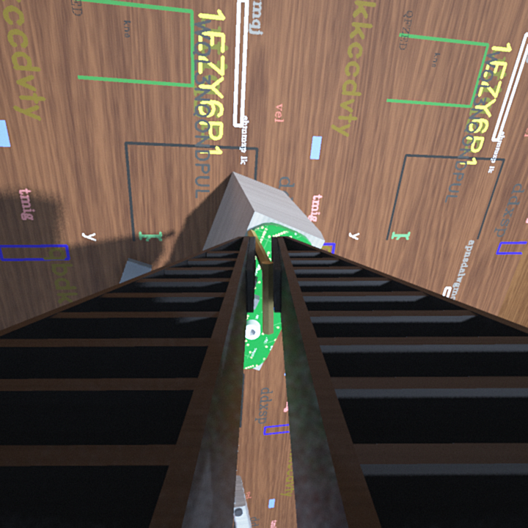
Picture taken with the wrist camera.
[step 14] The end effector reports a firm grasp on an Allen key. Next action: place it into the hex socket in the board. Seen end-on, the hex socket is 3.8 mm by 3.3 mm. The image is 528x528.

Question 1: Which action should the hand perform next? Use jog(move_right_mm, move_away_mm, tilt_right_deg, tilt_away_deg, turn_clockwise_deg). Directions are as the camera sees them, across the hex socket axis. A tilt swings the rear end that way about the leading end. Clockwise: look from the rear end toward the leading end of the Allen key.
jog(4.4, 44.4, -7, 7, 23)

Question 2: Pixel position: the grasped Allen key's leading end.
(251, 233)

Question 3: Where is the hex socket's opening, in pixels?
(251, 332)

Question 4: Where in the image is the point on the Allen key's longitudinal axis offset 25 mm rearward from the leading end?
(257, 247)

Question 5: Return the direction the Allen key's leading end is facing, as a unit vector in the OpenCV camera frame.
[-0.11, -0.27, 0.96]

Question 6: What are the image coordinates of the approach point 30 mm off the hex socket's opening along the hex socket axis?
(247, 376)

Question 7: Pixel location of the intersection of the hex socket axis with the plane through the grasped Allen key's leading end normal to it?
(251, 334)

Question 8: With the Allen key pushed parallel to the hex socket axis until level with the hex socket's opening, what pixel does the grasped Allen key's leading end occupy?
(251, 232)
